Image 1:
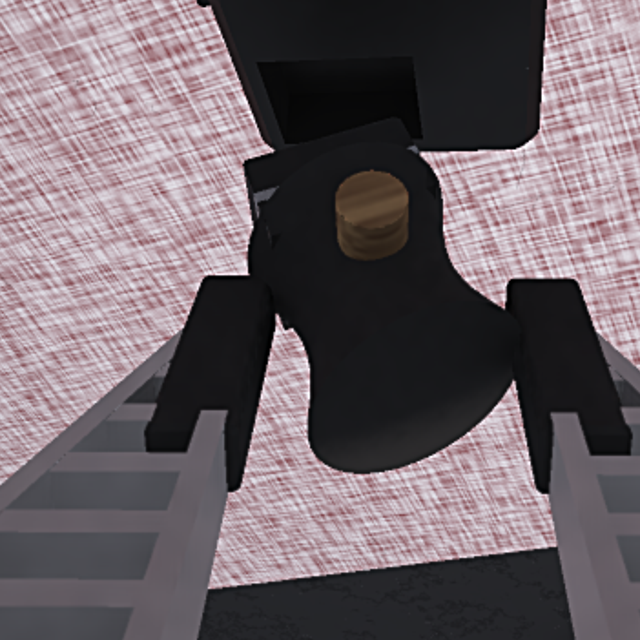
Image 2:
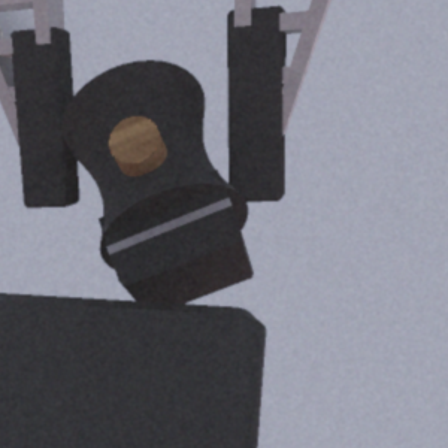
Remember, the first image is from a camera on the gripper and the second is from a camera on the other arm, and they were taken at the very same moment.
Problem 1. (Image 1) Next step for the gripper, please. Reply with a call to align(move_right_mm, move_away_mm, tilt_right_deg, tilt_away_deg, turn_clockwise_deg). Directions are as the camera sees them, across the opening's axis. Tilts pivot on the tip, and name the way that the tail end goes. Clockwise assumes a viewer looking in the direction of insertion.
align(1.8, 1.3, -22, 12, -7)

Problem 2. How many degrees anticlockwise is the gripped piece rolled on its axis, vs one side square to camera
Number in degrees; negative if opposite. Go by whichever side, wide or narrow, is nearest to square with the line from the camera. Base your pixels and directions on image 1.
-12

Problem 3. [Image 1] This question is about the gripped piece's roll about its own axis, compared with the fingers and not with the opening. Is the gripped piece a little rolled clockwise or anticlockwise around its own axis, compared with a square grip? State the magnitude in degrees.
0 deg
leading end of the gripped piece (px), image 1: (324, 187)
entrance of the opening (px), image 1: (344, 103)
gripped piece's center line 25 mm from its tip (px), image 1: (405, 367)
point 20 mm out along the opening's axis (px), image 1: (336, 249)
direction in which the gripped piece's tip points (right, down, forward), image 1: [-0.38, -0.68, 0.62]
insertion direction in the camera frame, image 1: [0.01, -0.84, 0.54]
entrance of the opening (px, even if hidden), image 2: (173, 366)
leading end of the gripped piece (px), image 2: (191, 282)
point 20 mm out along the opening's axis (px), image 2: (187, 244)
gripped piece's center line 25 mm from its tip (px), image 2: (141, 139)
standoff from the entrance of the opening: 13 mm
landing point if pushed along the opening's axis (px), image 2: (183, 362)
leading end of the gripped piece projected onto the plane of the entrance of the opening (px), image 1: (330, 96)

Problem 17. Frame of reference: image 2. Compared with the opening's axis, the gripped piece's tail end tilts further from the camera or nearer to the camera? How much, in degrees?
nearer, 5 deg

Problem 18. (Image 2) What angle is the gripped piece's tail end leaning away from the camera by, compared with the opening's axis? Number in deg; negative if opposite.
-5

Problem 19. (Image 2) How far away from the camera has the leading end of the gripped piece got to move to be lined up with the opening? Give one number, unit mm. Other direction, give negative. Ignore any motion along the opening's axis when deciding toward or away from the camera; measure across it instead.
2
